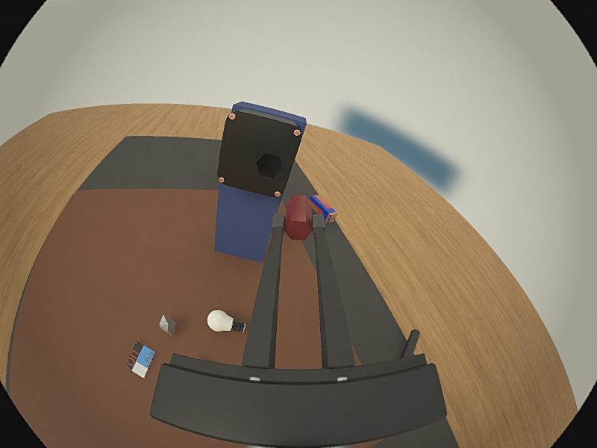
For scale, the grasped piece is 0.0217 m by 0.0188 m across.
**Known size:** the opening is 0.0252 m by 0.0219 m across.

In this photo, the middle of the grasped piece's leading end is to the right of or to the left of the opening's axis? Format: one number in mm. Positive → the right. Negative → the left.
30

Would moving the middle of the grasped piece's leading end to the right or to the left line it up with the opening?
left

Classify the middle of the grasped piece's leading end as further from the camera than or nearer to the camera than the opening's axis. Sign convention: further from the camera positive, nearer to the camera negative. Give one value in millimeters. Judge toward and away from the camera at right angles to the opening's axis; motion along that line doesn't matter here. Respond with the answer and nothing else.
25

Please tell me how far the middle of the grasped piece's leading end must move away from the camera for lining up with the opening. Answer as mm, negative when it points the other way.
-25

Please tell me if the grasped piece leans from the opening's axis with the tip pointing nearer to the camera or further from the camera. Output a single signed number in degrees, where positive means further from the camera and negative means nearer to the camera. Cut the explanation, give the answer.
-2

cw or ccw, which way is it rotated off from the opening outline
ccw

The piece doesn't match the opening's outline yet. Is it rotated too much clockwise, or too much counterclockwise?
It's rotated too much counterclockwise.
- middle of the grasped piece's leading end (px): (298, 204)
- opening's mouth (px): (269, 166)
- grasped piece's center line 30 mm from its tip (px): (298, 226)
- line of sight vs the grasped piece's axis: 34°
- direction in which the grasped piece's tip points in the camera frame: [0.01, -0.64, 0.77]
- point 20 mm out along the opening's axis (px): (266, 175)
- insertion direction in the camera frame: [0.01, -0.62, 0.79]
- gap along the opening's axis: 18 mm
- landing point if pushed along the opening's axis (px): (299, 194)
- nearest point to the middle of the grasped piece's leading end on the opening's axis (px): (266, 174)
